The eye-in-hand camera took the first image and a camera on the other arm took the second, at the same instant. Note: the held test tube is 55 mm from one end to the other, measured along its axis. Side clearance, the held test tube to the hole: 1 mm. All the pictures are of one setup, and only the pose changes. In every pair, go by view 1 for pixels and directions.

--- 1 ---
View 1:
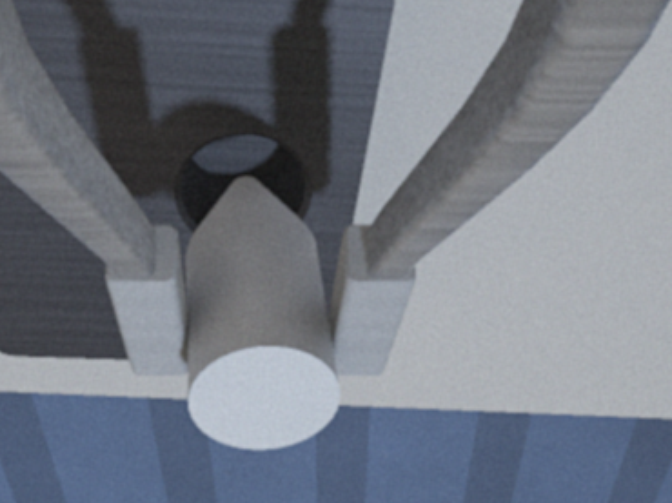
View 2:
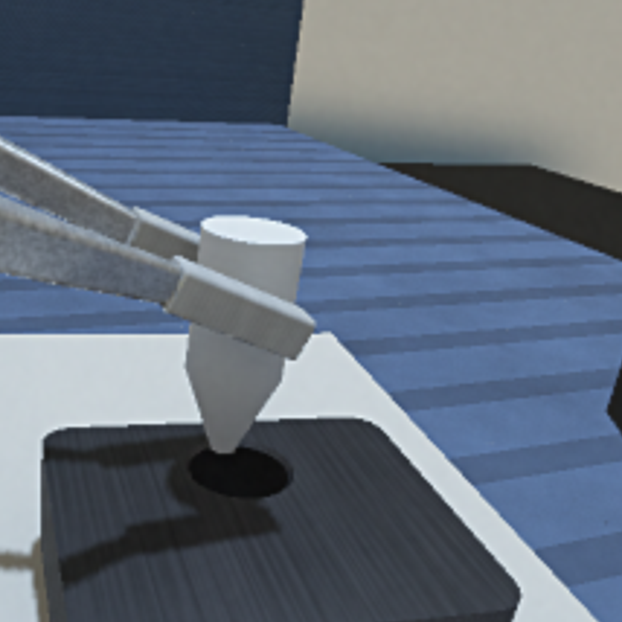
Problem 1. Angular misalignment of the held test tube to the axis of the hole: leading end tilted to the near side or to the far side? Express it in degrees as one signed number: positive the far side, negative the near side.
-2
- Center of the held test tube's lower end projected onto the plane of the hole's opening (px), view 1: (244, 172)

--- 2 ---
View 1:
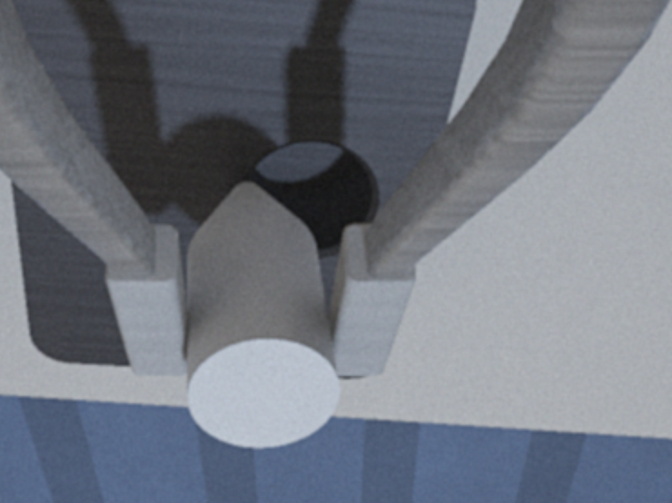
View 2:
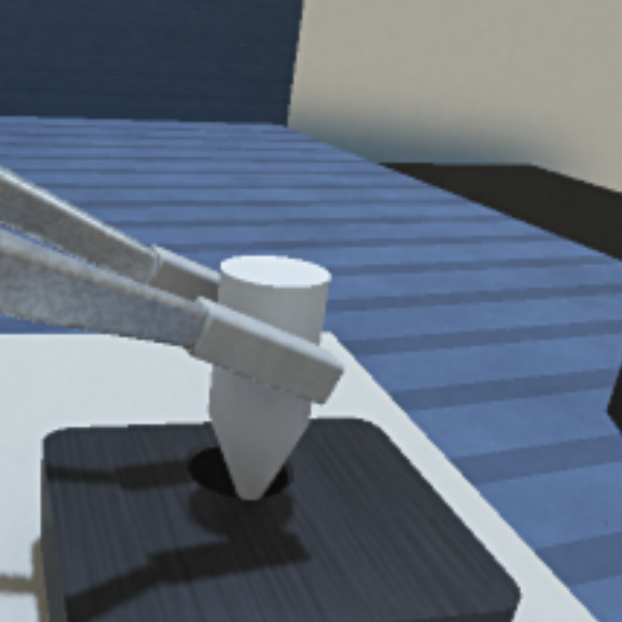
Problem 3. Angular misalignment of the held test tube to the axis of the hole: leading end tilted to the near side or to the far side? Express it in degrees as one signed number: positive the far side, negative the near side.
0
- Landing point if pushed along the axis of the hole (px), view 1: (246, 194)
